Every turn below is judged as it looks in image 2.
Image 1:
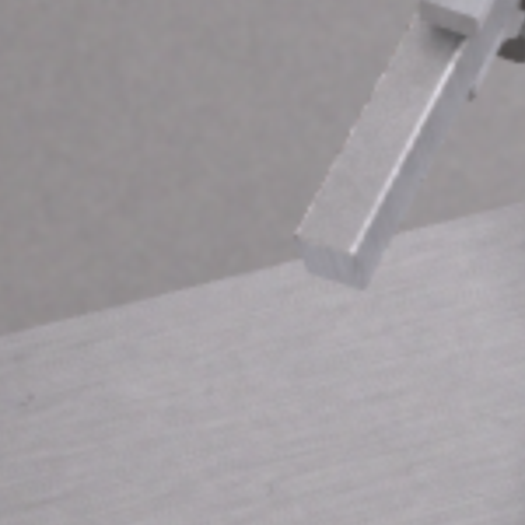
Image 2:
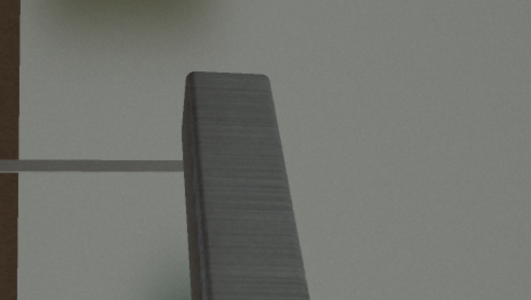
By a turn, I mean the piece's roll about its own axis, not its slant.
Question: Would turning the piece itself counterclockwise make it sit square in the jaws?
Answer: Yes
